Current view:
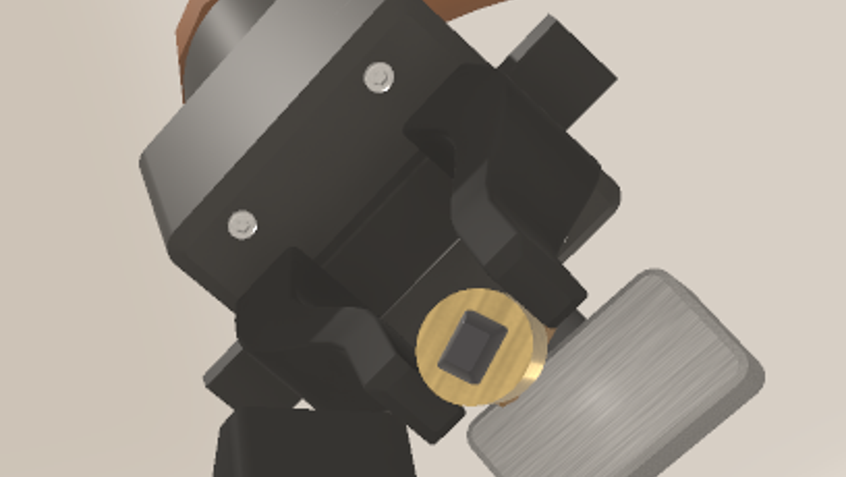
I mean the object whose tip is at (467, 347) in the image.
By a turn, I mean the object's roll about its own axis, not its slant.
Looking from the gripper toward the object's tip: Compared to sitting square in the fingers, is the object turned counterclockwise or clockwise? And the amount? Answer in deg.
18 deg clockwise

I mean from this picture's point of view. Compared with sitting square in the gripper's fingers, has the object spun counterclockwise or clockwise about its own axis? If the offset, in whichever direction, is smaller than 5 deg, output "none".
Counterclockwise

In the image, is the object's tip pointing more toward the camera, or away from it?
Toward
